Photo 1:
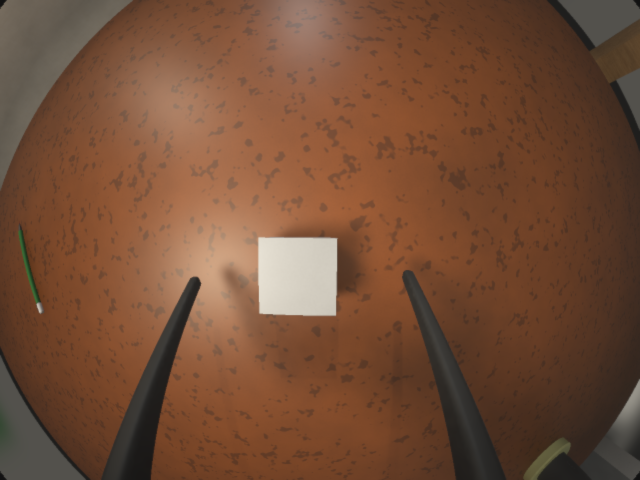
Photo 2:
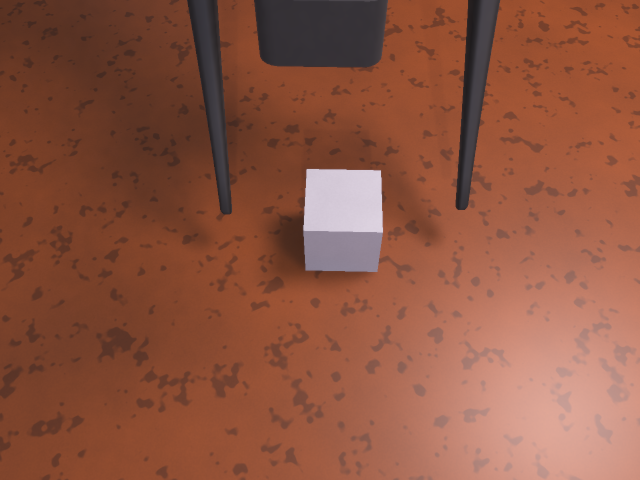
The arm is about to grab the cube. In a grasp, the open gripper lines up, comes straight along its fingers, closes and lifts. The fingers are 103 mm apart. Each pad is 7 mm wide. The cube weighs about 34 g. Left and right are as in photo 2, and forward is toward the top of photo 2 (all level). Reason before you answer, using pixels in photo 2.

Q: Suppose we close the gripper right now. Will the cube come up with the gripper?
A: Open fingertips: (231, 212) and (456, 208)
Their height above the table: 21 mm
Way in: clear.
The fingers overlap it by 18 mm from their tips.
Width at the pads: 33 mm
Once gripped, the pads press on it head-on.
Weight: about 34 g
Center of mass: (342, 221)
The pads can hold that.
Answer: Yes
